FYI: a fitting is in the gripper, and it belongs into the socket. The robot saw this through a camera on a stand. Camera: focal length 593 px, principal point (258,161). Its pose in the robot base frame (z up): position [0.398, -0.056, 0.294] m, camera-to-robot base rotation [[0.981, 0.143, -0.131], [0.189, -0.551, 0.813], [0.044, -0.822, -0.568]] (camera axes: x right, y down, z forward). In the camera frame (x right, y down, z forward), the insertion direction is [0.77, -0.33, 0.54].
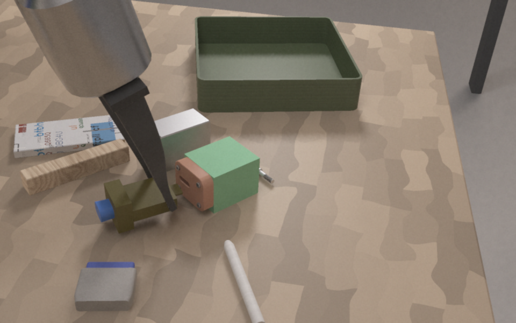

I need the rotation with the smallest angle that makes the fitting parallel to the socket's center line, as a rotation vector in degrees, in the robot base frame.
[-1, 1, 12]

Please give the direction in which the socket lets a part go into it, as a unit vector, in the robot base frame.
[0.64, 0.77, 0.00]

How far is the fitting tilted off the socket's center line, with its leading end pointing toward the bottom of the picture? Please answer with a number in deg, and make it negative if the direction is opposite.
7

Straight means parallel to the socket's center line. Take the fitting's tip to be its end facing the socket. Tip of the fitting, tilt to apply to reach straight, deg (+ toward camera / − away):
-9°

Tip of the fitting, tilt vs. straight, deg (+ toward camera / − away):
9°

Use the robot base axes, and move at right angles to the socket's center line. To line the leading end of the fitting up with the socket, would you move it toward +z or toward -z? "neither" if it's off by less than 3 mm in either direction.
neither

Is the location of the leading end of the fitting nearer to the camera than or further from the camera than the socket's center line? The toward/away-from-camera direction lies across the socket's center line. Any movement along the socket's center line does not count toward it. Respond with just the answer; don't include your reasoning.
nearer

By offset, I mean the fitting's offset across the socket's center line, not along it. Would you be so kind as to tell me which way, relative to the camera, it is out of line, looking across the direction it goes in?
Toward the camera

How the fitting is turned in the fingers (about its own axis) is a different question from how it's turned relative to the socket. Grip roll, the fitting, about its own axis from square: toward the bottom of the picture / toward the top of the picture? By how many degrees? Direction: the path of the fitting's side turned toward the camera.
Hard to tell from this view: somewhere between 9° up and 21° down. I'd look again from closer, or from another side.

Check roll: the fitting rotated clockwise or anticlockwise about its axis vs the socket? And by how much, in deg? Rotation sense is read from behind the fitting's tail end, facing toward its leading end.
Unclear from this view: somewhere between 19° clockwise and 11° anticlockwise. A closer look or another angle would help.

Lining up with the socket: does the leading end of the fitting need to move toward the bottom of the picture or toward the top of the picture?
up

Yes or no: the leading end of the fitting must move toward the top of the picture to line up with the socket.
yes

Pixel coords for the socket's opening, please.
(184,181)

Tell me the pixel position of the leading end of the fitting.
(179,188)

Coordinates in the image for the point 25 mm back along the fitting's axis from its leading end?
(148,197)

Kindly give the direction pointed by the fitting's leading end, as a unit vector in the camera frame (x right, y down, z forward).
[0.88, -0.25, 0.40]

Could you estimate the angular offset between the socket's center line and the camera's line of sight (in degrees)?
64

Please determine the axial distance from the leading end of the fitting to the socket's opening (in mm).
7.3

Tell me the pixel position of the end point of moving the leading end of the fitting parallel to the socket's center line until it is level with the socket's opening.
(187,185)
